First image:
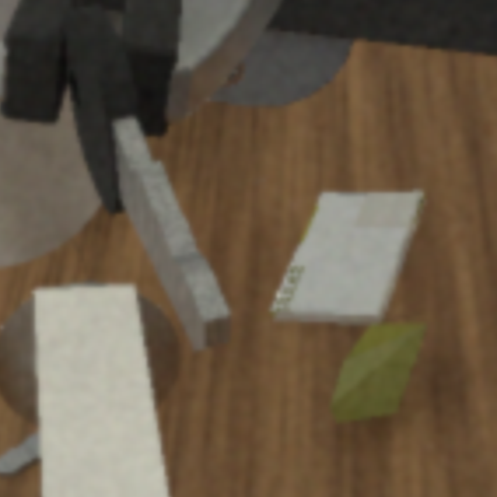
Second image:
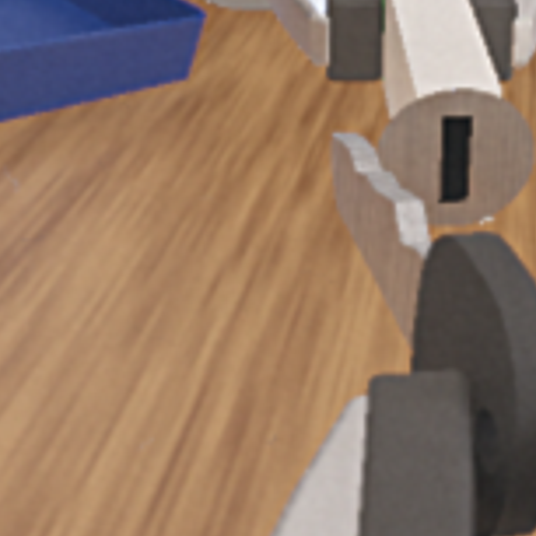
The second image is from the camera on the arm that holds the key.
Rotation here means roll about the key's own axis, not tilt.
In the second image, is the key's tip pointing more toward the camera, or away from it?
away
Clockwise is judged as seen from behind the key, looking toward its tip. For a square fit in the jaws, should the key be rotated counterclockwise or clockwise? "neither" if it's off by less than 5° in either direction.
counterclockwise
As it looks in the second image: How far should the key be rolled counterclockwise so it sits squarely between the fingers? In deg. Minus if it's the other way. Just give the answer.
11.4
